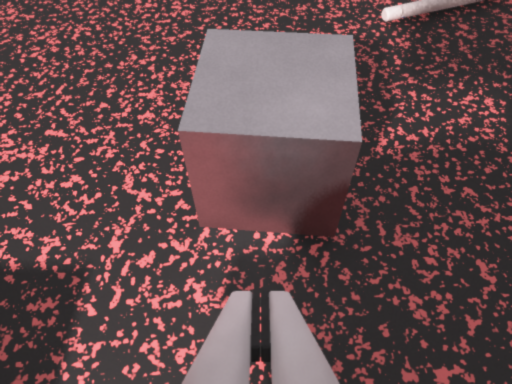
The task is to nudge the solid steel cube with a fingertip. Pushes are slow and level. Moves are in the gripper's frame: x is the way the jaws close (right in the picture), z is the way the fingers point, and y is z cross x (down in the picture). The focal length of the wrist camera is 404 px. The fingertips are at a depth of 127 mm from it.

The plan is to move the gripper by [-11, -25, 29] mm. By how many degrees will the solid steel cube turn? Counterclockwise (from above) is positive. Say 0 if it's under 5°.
-11

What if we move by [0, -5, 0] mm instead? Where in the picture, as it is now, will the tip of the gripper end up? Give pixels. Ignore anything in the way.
[260, 282]
